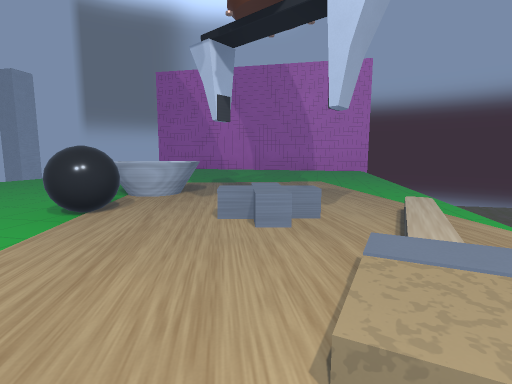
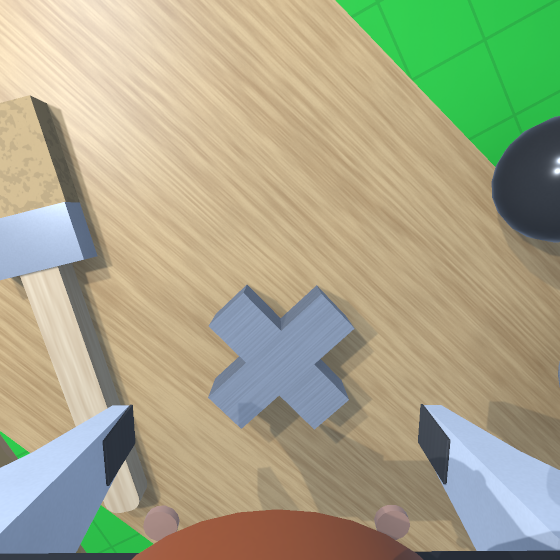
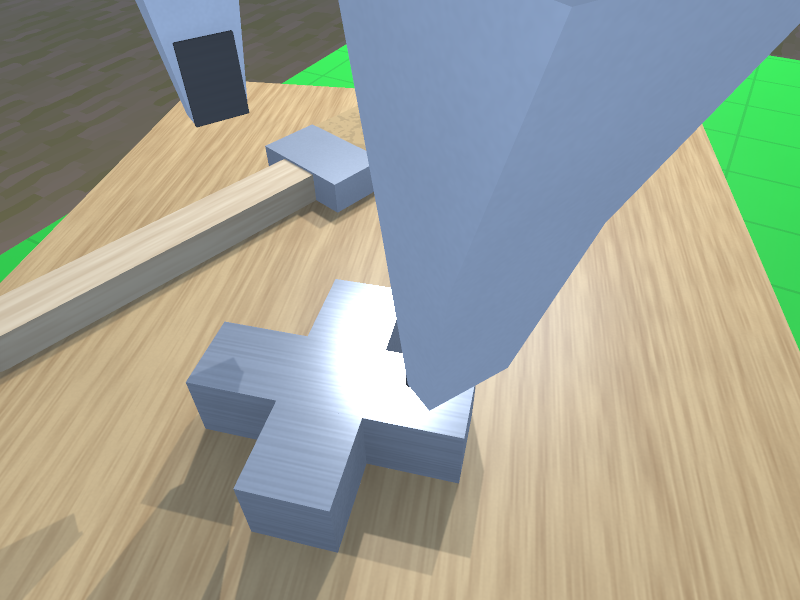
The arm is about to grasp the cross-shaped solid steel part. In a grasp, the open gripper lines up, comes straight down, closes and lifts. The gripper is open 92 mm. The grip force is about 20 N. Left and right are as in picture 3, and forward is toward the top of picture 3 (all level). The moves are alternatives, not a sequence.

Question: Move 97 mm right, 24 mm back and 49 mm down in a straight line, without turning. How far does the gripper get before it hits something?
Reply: About 85 mm

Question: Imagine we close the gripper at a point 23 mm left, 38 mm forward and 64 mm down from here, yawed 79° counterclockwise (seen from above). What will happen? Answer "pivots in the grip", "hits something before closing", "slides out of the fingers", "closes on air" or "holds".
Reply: closes on air

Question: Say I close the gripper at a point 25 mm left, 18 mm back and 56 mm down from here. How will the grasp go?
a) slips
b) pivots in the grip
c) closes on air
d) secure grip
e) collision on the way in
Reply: a
